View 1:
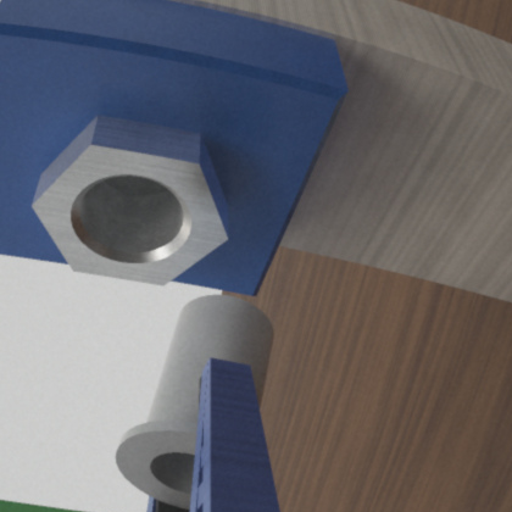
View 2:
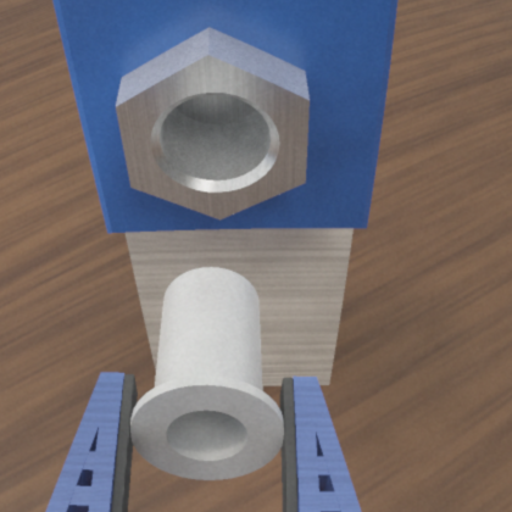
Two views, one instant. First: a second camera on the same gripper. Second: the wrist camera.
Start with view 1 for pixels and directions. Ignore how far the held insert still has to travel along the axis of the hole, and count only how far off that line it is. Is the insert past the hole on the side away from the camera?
Yes
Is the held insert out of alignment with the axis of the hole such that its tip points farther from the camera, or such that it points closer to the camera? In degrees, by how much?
farther, 2°
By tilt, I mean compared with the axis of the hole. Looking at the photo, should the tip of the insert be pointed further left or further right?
It should be pointed further left.
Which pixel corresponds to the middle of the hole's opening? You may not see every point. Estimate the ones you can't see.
[130, 221]
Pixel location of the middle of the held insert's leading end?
[225, 329]
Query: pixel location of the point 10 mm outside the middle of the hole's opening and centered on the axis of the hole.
[126, 253]
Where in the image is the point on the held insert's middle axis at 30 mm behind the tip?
[193, 457]
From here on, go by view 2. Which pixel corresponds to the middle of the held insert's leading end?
[211, 304]
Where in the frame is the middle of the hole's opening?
[214, 145]
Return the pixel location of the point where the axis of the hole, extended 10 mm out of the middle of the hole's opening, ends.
[214, 176]
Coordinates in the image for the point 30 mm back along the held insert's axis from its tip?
[207, 420]
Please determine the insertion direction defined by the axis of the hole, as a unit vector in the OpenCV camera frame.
[0.03, -0.85, 0.53]
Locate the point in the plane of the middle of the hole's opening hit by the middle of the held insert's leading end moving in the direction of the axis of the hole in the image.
[213, 219]
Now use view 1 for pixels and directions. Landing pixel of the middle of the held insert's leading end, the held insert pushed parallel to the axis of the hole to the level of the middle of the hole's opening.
[226, 243]
